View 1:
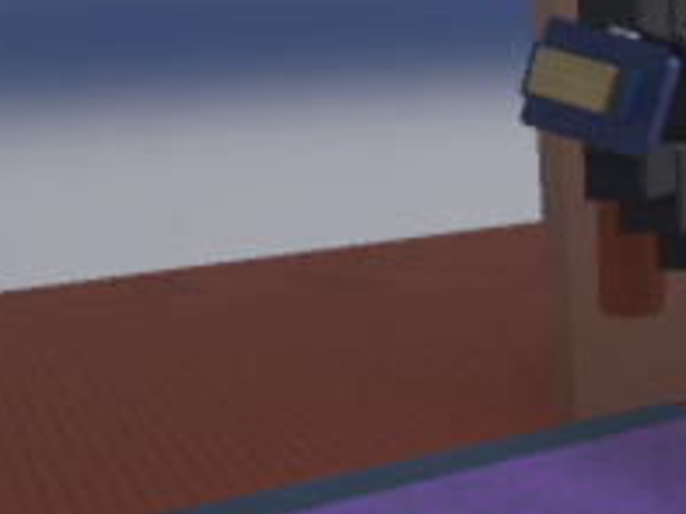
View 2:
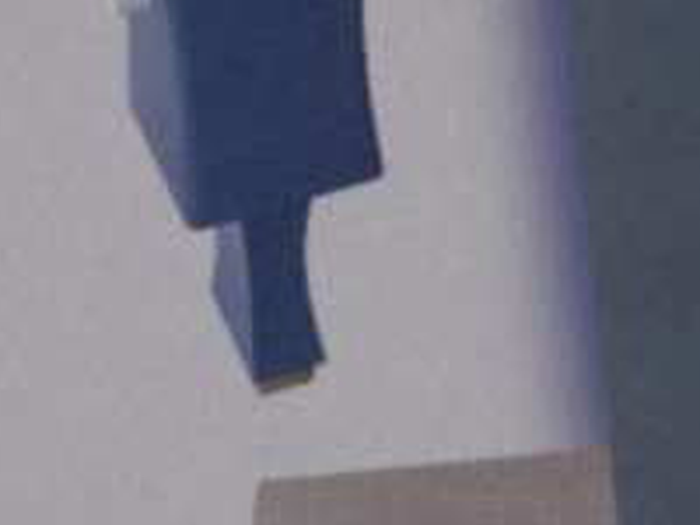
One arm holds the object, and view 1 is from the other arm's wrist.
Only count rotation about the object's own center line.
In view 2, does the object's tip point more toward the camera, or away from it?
away
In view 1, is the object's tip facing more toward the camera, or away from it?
toward
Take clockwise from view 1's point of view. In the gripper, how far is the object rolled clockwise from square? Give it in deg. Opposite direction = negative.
+19
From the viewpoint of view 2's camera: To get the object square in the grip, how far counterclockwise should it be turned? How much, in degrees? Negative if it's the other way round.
-19
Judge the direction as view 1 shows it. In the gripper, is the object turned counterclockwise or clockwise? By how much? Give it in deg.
clockwise, 19°
